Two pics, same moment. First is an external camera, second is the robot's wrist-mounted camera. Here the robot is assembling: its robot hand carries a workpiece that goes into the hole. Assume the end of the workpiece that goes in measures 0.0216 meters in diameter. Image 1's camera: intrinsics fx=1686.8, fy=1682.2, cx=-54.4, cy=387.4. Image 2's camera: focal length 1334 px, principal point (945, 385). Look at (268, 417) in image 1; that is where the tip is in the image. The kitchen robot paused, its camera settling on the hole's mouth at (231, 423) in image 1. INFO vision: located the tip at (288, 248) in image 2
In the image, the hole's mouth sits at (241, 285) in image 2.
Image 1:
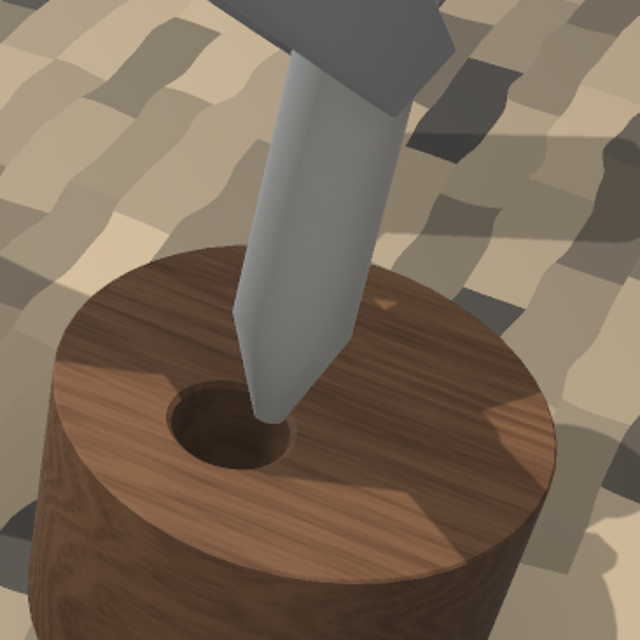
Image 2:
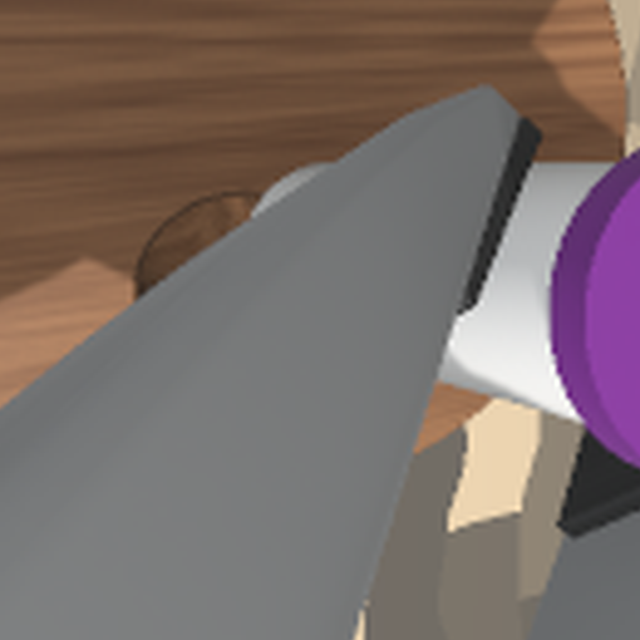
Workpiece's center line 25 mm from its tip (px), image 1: (298, 294)
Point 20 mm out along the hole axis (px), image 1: (249, 341)
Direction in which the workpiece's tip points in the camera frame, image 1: [-0.13, 0.89, 0.43]
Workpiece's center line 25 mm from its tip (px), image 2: (363, 259)
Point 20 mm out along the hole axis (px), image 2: (312, 343)
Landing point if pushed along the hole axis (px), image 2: (285, 245)
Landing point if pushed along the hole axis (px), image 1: (267, 421)
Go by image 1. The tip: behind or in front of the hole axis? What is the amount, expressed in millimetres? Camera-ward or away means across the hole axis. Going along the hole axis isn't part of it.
3.0 mm behind
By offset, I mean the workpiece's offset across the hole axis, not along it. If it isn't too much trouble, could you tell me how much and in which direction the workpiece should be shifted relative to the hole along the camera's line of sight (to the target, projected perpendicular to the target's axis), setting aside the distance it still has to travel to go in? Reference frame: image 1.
3.0 mm toward the camera
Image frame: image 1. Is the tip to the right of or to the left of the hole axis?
Right
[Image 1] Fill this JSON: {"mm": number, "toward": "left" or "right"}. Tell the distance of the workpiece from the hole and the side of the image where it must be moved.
{"mm": 6.3, "toward": "left"}
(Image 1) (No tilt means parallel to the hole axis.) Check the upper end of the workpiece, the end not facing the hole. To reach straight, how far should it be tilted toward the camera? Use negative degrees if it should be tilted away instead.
17°
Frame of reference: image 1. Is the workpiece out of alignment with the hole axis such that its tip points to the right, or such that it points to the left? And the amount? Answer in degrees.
0°
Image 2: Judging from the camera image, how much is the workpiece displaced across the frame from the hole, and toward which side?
6.3 mm toward the right
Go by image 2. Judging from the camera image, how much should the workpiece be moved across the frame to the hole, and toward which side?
6.3 mm toward the left
